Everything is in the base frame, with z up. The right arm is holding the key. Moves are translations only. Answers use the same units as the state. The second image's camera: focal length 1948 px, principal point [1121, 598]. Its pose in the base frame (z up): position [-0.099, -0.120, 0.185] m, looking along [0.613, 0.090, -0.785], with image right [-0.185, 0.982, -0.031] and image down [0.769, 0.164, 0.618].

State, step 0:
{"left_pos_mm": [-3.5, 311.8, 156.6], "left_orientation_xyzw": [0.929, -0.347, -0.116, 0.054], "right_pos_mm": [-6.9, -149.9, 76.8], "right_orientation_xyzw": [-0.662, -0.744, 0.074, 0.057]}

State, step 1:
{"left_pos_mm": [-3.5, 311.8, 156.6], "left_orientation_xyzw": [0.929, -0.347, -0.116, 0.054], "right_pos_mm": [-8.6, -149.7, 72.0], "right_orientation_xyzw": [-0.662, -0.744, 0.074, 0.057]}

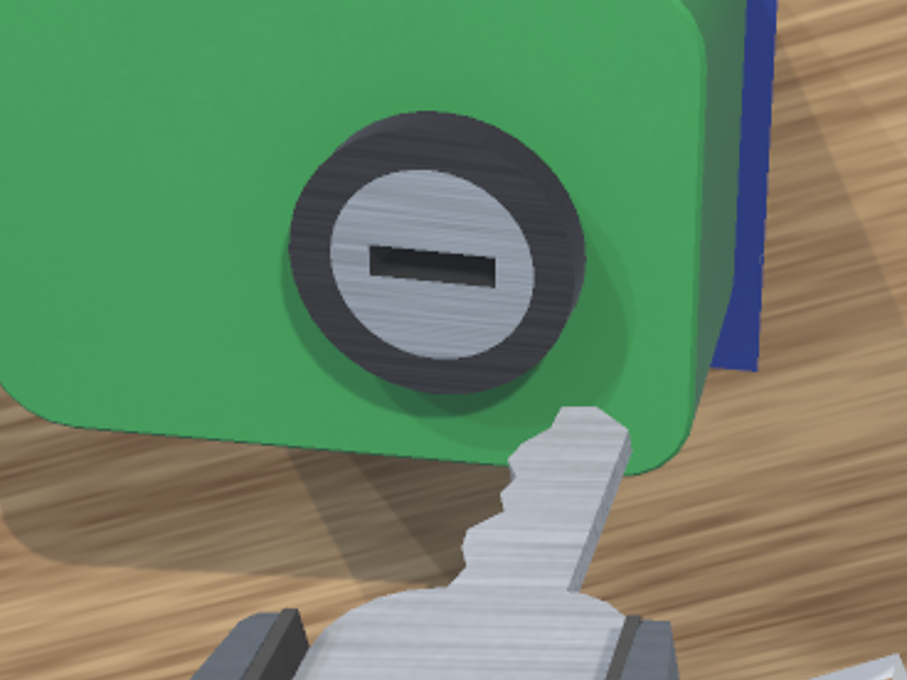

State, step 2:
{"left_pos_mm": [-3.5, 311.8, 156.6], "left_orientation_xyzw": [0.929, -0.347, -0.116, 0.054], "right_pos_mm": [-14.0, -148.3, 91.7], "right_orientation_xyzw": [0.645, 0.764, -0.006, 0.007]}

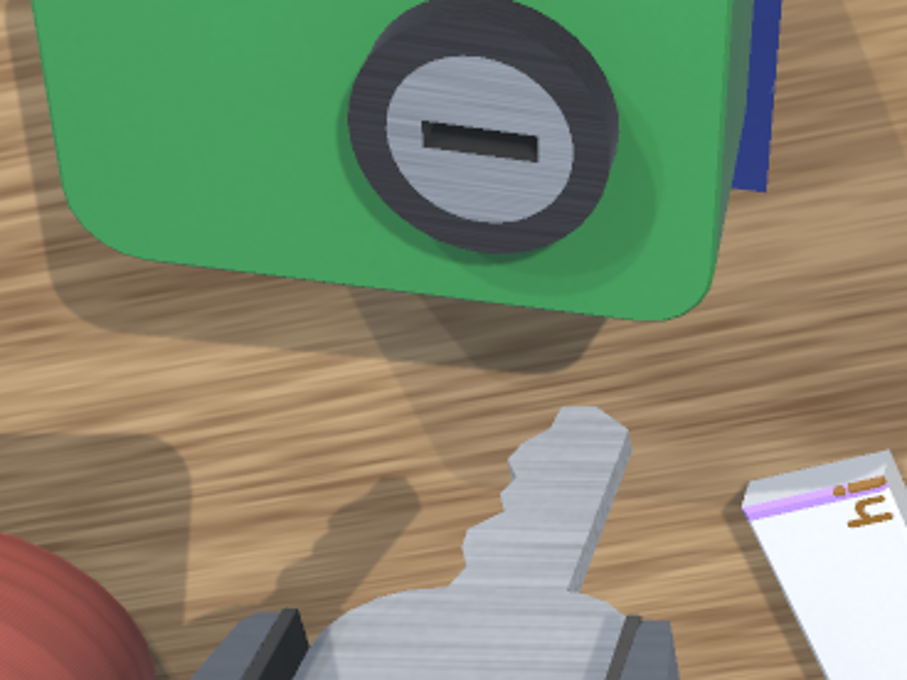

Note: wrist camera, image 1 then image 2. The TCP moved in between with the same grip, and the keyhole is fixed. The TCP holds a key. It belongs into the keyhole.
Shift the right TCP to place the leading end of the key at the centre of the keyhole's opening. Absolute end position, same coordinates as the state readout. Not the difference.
[-23.1, -162.2, 68.9]
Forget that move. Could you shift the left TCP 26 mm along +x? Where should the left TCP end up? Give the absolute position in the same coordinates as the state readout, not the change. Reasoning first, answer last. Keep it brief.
Now at [-3.5, 311.8, 156.6]
Move by [26.0, 0.0, 0.0]
x: -3.5 + 26.0 = 22.5
y: 311.8 + 0.0 = 311.8
z: 156.6 + 0.0 = 156.6
So: [22.5, 311.8, 156.6]
